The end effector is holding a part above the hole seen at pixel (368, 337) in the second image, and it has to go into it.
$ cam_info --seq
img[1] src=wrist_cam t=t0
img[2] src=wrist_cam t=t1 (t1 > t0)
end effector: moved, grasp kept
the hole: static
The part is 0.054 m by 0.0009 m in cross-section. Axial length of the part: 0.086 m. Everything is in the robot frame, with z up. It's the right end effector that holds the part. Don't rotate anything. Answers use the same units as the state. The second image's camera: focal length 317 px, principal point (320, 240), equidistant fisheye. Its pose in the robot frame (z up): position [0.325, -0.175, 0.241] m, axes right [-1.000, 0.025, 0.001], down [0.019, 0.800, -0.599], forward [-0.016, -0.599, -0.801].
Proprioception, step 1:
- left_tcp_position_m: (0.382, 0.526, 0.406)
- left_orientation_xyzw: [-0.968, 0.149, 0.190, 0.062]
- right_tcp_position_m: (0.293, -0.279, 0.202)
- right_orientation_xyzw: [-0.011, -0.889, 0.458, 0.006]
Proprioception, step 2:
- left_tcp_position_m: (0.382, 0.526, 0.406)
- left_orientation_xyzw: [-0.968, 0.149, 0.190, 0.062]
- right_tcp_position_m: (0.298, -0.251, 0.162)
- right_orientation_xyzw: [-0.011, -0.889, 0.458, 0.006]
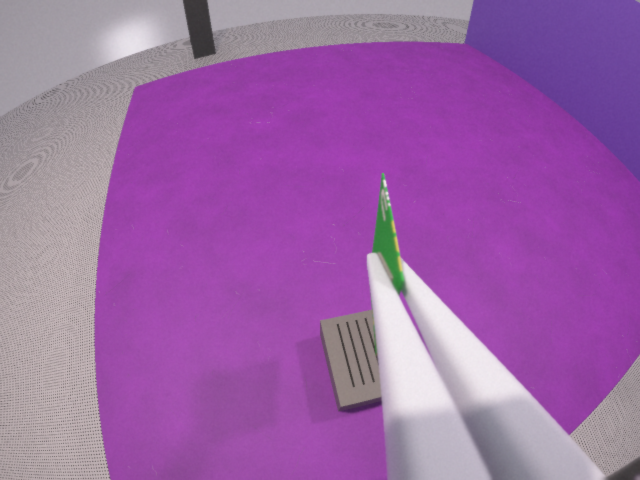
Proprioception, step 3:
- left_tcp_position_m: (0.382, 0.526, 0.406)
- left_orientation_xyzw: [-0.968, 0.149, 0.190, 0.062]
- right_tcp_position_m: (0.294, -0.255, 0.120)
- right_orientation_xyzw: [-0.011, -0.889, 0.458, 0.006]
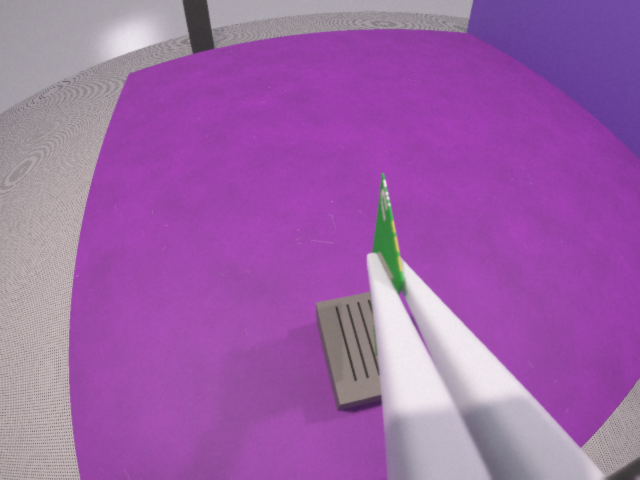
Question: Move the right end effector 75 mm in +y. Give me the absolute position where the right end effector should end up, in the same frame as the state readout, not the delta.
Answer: (0.294, -0.180, 0.120)
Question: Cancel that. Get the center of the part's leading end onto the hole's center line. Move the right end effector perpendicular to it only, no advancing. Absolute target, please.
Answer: (0.293, -0.249, 0.120)
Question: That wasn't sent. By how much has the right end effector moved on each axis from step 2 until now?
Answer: (-0.004, -0.004, -0.042)
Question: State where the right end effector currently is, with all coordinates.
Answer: (0.294, -0.255, 0.120)
